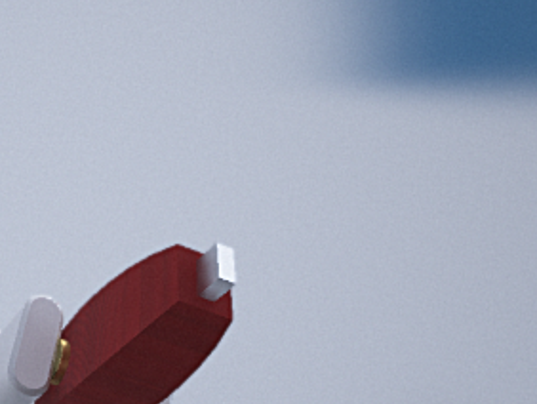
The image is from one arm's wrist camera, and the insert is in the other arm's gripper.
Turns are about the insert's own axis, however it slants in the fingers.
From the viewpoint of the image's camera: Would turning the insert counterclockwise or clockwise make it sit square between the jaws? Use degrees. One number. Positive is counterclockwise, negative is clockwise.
-6
